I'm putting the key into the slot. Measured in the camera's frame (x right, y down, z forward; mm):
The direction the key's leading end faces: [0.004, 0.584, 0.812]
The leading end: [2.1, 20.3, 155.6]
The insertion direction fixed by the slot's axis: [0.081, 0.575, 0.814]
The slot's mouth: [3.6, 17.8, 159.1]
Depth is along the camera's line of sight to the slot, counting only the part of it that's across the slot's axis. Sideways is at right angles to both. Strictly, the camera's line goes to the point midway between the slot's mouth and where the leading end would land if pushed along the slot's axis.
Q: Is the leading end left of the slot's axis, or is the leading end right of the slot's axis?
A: Left
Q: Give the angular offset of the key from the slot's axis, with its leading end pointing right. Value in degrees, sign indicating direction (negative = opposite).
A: -4
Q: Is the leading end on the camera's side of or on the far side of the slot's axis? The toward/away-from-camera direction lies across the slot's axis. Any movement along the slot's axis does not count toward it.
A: Camera's side
